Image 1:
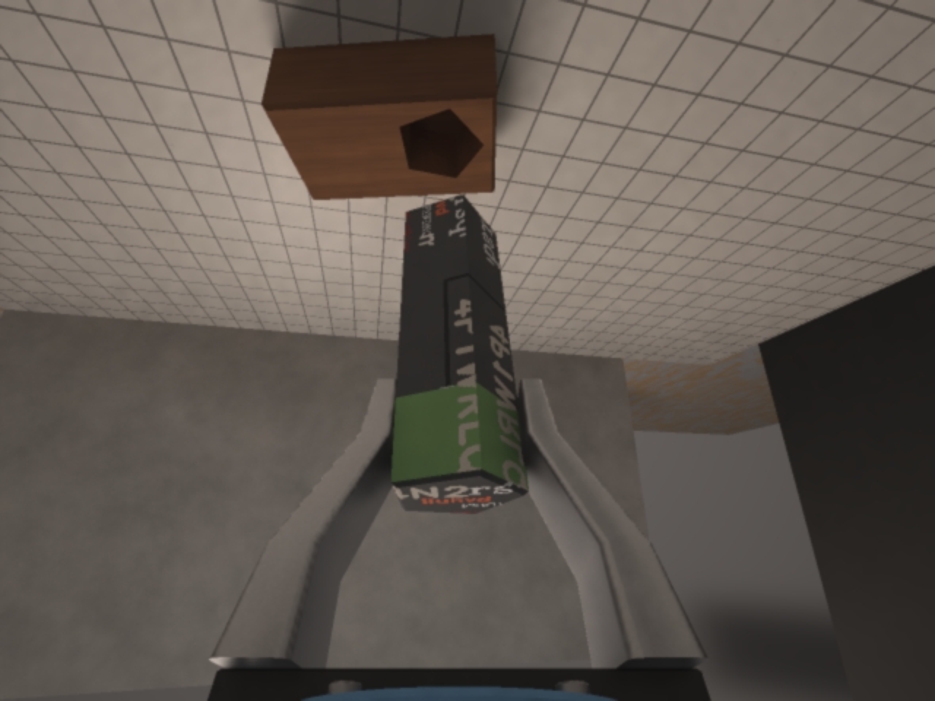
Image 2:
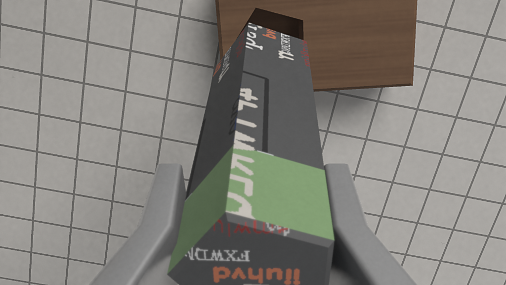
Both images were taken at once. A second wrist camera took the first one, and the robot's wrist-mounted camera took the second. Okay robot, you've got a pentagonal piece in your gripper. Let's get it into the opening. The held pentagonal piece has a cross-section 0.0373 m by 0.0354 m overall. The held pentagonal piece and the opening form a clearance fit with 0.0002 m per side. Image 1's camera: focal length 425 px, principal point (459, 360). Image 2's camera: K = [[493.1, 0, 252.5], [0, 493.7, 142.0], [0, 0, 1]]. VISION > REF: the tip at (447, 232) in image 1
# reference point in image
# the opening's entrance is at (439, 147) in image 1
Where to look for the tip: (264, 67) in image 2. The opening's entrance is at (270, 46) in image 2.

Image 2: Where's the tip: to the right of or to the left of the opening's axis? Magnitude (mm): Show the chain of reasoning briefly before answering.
Tip at (264, 67), opening at (270, 46)
Gap along the axis ≈ 46.0 mm
Pushed straight in, it lands at (262, 47)
Its miss has a component of 8.2 px left
Scale that way ≈ 2.07 px/mm
Offset = 8.2 / 2.07 = 4.0 mm
=> Left, 4.0 mm

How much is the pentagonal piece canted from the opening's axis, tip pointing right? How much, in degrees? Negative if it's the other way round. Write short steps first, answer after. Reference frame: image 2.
Tip at (264, 67)
50 mm back along its center line: (261, 136)
If it were straight, that would be at (268, 101)
The difference has a component of 6.0 px left
At about 3.27 px/mm, that's 6.0 / 3.27 = 1.8 mm
Its rear end leans asin(1.8 / 50) = 2° that way, so its tip points right
=> 2

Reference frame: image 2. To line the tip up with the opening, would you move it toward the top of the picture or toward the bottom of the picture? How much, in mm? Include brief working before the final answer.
Tip at (264, 67), opening at (270, 46)
Gap along the axis ≈ 46.0 mm
Pushed straight in, it lands at (262, 47)
Its miss has a component of 0.5 px toward the bottom of the picture
Scale that way ≈ 2.08 px/mm
Offset = 0.5 / 2.08 = 0.2 mm
=> Up, 0.2 mm

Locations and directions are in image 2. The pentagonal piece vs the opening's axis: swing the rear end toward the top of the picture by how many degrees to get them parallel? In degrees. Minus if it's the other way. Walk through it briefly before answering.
Tip at (264, 67)
50 mm back along its center line: (261, 136)
If it were straight, that would be at (268, 101)
The difference has a component of 36.1 px toward the bottom of the picture
At about 3.12 px/mm, that's 36.1 / 3.12 = 11.6 mm
Its rear end leans asin(11.6 / 50) = 13° that way, so its tip points toward the top of the picture
=> 13

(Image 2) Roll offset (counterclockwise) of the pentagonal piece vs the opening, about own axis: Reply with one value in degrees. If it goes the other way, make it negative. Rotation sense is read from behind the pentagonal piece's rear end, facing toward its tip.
-4

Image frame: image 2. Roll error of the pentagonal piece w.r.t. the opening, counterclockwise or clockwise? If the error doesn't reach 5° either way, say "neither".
neither
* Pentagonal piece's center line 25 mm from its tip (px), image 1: (449, 277)
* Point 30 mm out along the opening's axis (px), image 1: (438, 201)
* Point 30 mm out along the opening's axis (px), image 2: (273, 58)
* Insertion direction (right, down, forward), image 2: [0.00, -0.35, 0.94]
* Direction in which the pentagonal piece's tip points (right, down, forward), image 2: [0.04, -0.56, 0.83]
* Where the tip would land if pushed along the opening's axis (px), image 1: (448, 146)

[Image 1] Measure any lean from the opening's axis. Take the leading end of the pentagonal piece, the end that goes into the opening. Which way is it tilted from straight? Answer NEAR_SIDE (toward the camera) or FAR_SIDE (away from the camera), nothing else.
FAR_SIDE

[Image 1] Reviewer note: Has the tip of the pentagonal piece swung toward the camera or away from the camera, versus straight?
The tip has swung 13° away from the camera.
